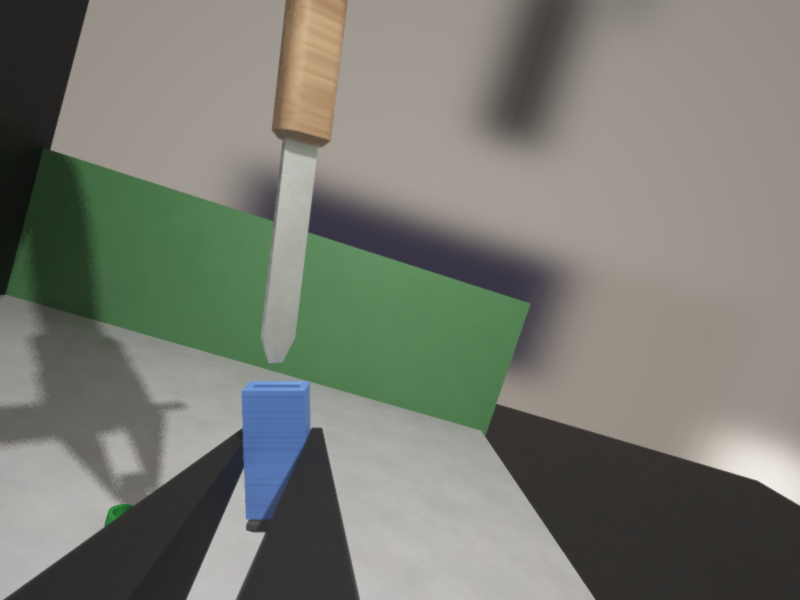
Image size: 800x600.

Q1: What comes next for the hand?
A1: Swing the grasped scraper's rear end 8 degrees left and 2 degrees away from the camera, pivoting on its tip. Turn it 43 degrees clockwise, as seen from its rear end. Shift the grasped scraper 2.3 mm toward the camera. Then slide it straight in.
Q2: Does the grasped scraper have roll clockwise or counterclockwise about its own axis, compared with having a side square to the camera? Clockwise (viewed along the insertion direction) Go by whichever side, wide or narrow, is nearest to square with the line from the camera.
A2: Counterclockwise
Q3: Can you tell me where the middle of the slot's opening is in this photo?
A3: (276, 384)
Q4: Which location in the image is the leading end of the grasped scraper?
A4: (275, 362)
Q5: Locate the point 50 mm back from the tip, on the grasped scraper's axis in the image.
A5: (293, 202)
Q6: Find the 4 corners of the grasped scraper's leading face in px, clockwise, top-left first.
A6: (268, 362), (281, 361), (282, 362), (269, 363)
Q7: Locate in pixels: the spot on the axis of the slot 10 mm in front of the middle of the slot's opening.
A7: (275, 353)
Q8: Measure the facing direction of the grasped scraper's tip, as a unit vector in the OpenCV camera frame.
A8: [-0.14, 0.98, 0.12]
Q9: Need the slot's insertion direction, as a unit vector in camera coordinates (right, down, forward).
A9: [0.00, 0.99, 0.11]
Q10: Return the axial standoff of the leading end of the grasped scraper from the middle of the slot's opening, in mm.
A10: 6.6 mm
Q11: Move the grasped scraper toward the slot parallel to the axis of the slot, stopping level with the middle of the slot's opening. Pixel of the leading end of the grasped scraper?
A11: (275, 382)
